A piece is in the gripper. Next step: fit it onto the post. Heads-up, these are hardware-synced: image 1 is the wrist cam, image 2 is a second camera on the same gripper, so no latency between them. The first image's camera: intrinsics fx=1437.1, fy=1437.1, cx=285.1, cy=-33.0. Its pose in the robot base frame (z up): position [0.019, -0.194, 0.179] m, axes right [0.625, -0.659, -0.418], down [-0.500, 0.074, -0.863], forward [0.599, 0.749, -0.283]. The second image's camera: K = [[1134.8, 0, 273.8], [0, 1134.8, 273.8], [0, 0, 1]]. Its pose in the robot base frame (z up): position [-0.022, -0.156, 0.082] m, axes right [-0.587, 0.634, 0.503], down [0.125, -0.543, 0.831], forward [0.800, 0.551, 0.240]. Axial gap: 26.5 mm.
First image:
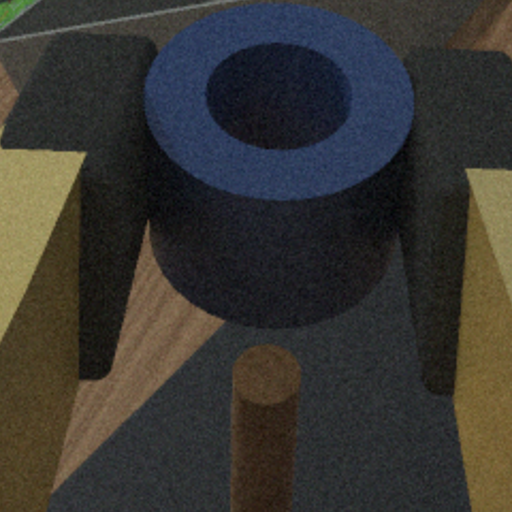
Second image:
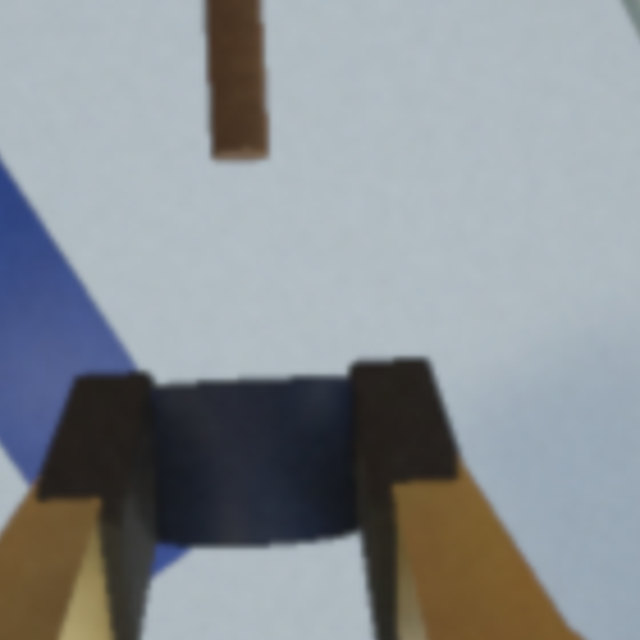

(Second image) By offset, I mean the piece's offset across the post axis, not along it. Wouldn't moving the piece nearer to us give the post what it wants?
No
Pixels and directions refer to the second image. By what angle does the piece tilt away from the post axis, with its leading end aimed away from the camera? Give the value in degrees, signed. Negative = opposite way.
0
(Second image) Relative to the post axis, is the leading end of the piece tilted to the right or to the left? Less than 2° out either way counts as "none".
none
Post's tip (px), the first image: (266, 373)
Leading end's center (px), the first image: (272, 226)
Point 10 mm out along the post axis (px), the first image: (269, 317)
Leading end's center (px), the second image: (250, 380)
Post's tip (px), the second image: (240, 156)
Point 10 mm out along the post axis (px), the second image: (244, 239)
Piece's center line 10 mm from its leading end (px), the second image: (254, 468)
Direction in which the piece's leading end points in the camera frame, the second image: [-0.05, -0.99, 0.12]
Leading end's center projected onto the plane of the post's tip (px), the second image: (239, 153)
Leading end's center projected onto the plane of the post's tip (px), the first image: (266, 387)
